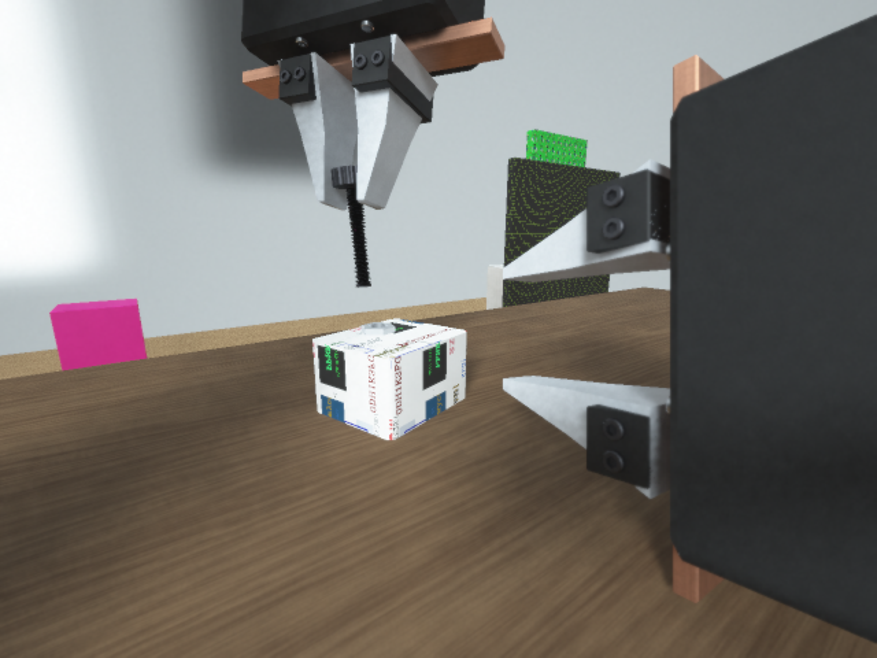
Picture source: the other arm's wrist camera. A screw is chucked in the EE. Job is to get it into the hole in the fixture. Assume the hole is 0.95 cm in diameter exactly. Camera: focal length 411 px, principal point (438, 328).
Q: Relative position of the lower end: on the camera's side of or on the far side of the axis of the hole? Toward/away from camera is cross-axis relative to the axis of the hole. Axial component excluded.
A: camera's side
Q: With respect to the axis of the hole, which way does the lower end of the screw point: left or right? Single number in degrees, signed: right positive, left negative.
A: +3.5
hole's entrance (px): (378, 325)
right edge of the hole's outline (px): (387, 325)
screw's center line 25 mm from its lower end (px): (358, 234)
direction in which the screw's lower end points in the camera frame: [0.06, 0.98, 0.20]
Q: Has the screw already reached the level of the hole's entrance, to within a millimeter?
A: no
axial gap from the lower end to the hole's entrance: 22 mm
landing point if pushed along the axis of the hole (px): (365, 330)
